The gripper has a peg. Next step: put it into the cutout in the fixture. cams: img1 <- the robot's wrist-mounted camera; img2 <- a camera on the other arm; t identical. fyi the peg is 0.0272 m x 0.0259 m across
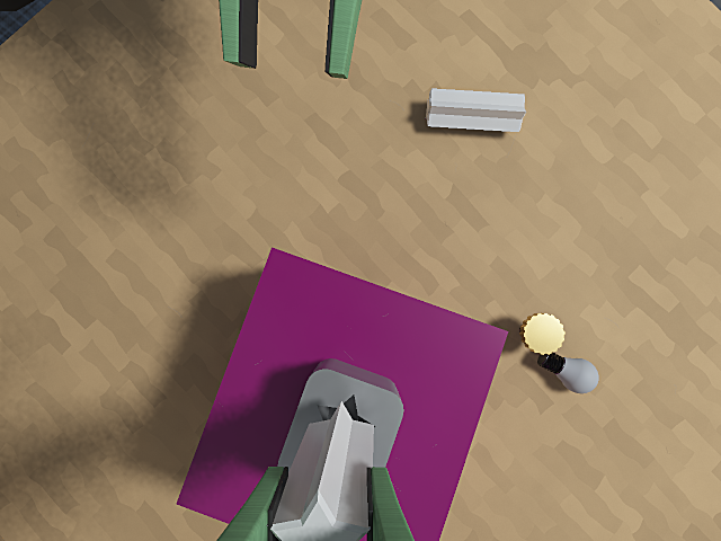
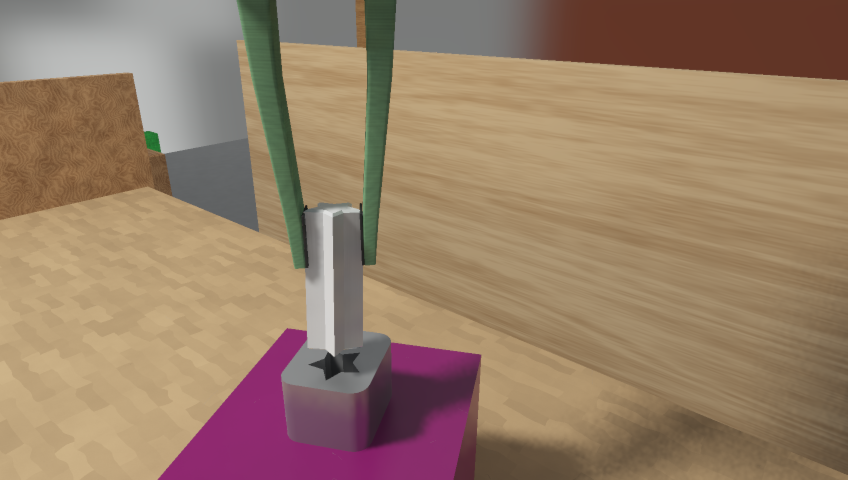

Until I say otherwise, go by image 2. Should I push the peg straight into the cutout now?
No. Tilt the peg's back end 3° to the left and 6° toward the viewer, pivoting on its tip. Turn it 19° clockwise, as seen from its back end. Then guide it straight in.
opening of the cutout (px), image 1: (343, 425)
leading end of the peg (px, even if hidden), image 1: (341, 433)
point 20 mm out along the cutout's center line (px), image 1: (340, 440)
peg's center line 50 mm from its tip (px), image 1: (327, 499)
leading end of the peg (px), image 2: (335, 345)
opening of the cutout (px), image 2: (336, 363)
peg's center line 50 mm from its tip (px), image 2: (334, 251)
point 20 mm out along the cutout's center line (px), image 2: (334, 329)
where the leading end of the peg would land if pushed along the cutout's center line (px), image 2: (336, 363)
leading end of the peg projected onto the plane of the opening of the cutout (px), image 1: (342, 426)
